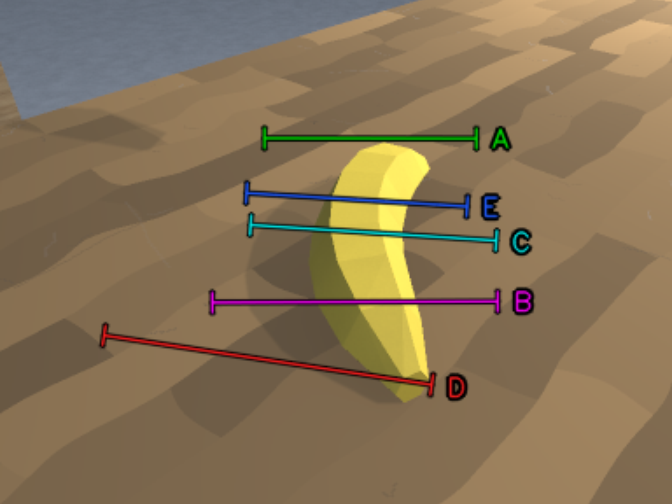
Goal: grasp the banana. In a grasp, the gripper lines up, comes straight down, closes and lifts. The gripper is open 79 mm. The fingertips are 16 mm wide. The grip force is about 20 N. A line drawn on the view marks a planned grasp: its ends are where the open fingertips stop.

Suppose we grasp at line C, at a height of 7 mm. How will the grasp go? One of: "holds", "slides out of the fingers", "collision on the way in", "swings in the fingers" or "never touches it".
holds
